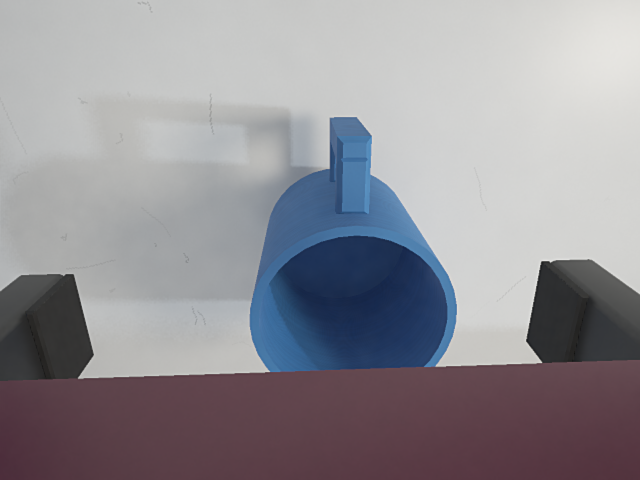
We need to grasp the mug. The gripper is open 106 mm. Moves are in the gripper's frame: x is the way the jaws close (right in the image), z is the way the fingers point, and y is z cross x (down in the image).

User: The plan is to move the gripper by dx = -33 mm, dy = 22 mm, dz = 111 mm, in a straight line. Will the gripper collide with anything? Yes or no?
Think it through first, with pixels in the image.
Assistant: Path of the gripper's tip: (311, 308) to (240, 230)
Height above the table: 132 mm to 21 mm
After 52 mm, a finger hits the mug at (425, 248).
Answer: Yes
